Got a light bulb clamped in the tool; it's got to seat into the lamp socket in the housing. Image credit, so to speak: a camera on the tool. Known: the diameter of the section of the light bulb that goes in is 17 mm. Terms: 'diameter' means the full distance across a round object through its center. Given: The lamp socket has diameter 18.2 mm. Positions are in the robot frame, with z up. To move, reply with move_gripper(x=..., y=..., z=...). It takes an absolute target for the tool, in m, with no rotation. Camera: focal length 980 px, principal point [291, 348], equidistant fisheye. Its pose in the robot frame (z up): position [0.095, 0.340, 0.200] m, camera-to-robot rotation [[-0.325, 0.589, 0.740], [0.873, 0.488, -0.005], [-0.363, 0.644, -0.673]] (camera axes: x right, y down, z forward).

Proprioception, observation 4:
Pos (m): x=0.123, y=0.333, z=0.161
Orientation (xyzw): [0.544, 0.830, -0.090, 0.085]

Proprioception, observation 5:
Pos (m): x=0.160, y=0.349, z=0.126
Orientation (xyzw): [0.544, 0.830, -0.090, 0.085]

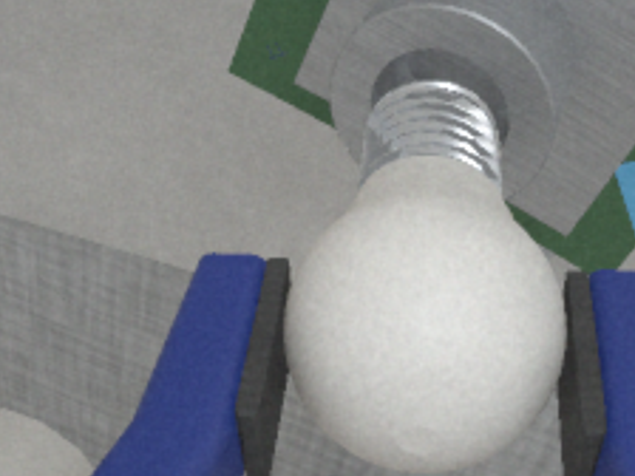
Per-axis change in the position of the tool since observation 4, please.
x=0.037, y=0.016, z=-0.035
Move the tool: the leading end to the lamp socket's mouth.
move_gripper(x=0.159, y=0.349, z=0.123)
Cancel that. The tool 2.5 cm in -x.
move_gripper(x=0.135, y=0.349, z=0.126)
